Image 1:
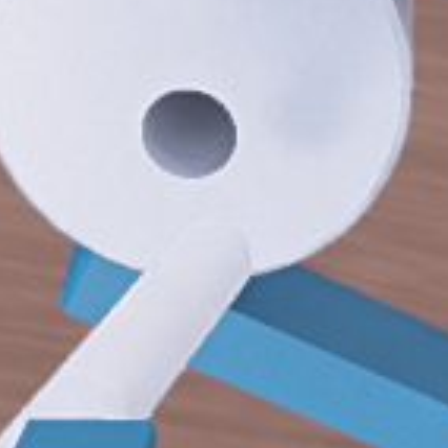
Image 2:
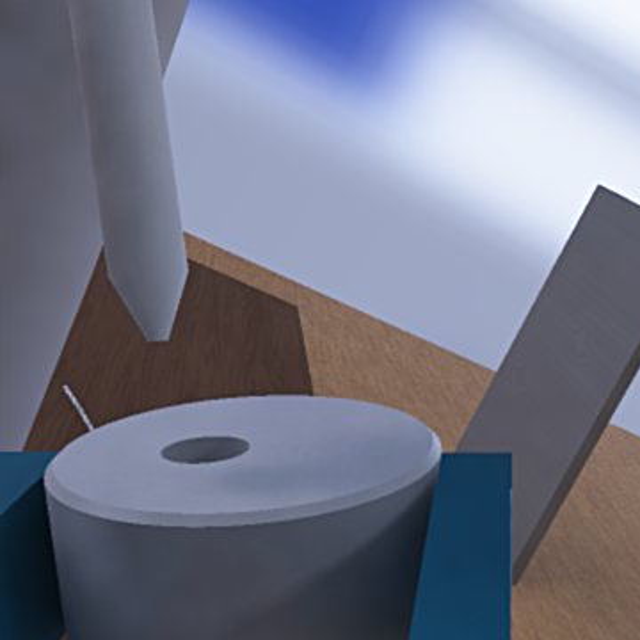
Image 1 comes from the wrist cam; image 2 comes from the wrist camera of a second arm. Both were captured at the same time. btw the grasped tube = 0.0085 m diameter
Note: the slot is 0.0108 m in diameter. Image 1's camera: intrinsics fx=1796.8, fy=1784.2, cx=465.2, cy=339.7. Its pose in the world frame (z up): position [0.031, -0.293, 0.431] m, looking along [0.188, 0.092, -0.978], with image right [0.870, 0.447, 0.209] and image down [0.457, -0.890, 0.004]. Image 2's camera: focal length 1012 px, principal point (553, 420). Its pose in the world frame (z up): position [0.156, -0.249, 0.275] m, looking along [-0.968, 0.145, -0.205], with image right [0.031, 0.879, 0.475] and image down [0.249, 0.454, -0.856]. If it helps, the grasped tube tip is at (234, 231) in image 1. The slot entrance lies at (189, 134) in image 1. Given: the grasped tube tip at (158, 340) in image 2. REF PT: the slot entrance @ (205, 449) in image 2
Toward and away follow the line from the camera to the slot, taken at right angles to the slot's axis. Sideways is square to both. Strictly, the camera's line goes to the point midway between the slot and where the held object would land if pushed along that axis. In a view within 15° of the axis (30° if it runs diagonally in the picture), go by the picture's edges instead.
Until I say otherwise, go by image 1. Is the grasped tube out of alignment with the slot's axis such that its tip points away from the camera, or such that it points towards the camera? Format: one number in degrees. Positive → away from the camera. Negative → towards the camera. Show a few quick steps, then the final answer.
Tip at (234, 231)
30 mm back along its center line: (136, 353)
If it were straight, that would be at (202, 355)
The difference has a component of 19.5 px away from the camera
At about 9.6 px/mm, that's 19.5 / 9.6 = 2.0 mm
Its rear end leans asin(2.0 / 30) = 4° that way, so its tip points towards the camera
=> -4

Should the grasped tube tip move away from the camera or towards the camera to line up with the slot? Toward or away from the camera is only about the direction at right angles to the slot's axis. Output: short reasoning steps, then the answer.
Image 1: tip at (234, 231), slot at (189, 134)
Image 2: tip at (158, 340), slot at (205, 449)
Let g be the gap along the axis, d the offset away from image 1's camera, and s the offset to the right in image 1
s ≈ 7.7 mm
In image 1 it looks 8.2 mm out along the axis: 0.35 g + 0.93 d - 0.05 s = 8.2
In image 2 it looks 12.9 mm out along the axis: 0.95 g + 0.04 d - 0.31 s = 12.9
Solving: g = 16.0 mm, d = 3.2 mm
=> towards

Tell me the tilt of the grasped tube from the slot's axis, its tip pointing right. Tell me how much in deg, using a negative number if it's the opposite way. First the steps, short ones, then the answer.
Tip at (234, 231)
30 mm back along its center line: (136, 353)
If it were straight, that would be at (202, 355)
The difference has a component of 64.3 px left
At about 11.0 px/mm, that's 64.3 / 11.0 = 5.8 mm
Its rear end leans asin(5.8 / 30) = 11° that way, so its tip points right
=> 11
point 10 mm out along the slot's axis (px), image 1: (178, 164)
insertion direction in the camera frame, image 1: [-0.02, -0.44, 0.90]
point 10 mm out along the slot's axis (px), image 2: (198, 373)
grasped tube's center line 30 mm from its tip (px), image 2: (120, 71)
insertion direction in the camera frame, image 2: [-0.01, 0.96, 0.30]
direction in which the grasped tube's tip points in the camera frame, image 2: [0.09, 0.99, 0.12]
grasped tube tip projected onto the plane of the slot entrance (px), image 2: (171, 471)
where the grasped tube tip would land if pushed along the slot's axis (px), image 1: (247, 178)

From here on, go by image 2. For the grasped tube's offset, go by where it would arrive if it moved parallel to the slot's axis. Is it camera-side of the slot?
Yes.

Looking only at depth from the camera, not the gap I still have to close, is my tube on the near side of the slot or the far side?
It's on the near side.
